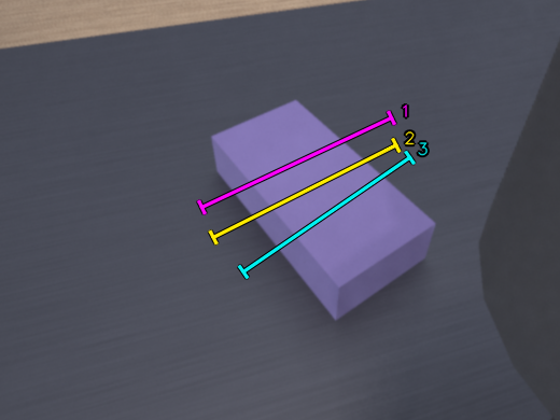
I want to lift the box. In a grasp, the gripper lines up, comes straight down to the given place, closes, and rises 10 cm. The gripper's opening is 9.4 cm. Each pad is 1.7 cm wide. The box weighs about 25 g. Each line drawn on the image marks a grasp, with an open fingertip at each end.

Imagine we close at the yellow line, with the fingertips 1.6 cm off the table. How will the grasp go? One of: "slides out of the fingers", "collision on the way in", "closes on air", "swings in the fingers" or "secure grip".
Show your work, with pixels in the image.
Open fingertips: (213, 237) and (396, 145)
Way in: clear.
The fingers overlap it by 0.7 cm from their tips.
Width at the pads: 4.6 cm
Once gripped, the pads press on it head-on.
Weight: about 25 g
Center of mass: (313, 194), 0.0 cm horizontally from the middle of where it's gripped
The pads can hold that.
Answer: secure grip
